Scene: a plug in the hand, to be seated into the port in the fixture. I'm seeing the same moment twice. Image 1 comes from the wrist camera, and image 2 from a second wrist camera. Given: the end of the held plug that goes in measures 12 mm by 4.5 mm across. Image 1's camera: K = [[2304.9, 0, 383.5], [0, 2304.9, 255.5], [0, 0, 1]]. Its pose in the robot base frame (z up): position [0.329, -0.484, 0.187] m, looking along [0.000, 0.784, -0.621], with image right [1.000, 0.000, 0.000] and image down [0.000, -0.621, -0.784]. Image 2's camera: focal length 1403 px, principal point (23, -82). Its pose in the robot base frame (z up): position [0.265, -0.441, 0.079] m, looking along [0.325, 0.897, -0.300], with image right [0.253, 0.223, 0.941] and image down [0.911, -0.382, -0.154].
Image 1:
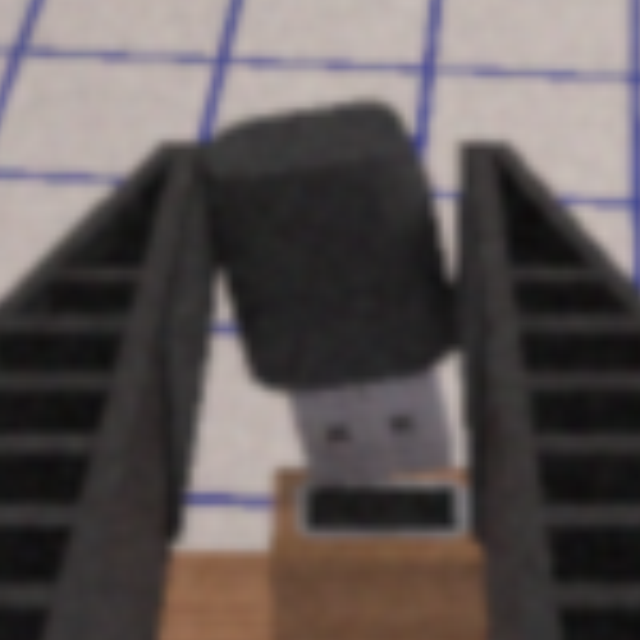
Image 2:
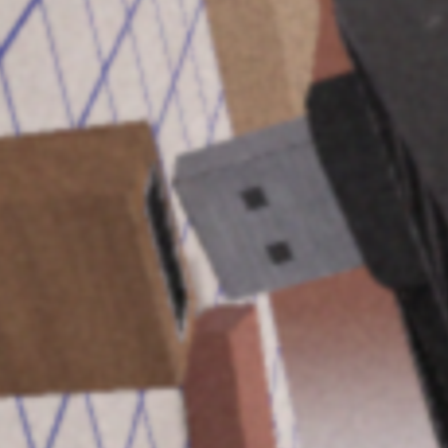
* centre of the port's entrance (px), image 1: (381, 508)
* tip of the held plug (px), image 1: (383, 463)
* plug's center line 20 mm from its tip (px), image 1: (335, 271)
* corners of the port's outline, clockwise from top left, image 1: (305, 486), (457, 486), (459, 531), (303, 531)
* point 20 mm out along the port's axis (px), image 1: (381, 323)
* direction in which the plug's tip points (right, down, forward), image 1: [0.19, 0.80, 0.57]
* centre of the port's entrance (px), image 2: (167, 251)
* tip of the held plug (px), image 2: (201, 229)
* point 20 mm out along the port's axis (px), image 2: (424, 229)
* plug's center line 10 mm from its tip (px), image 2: (318, 194)
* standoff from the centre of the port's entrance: 2 mm
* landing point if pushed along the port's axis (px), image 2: (172, 231)
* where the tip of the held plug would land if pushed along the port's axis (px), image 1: (383, 484)
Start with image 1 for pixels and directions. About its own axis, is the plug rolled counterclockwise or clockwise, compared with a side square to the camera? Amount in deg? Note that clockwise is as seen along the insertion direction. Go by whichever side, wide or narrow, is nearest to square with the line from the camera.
clockwise, 9 degrees
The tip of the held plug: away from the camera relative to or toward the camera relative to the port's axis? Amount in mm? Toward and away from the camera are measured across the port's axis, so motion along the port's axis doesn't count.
away, 3 mm
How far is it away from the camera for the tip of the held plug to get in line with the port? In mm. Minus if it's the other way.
-3
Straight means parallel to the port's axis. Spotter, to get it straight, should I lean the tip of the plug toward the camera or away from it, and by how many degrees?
Away from the camera, 3°
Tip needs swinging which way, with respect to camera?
Away from the camera.
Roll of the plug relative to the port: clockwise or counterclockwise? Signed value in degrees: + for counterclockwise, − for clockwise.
0
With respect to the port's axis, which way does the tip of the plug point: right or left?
right
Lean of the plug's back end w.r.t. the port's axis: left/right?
left
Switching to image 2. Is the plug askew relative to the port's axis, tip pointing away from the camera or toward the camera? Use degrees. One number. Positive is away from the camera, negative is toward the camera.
4
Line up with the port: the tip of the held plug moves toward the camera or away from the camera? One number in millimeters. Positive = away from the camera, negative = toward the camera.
-2
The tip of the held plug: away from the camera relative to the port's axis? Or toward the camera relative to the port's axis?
away
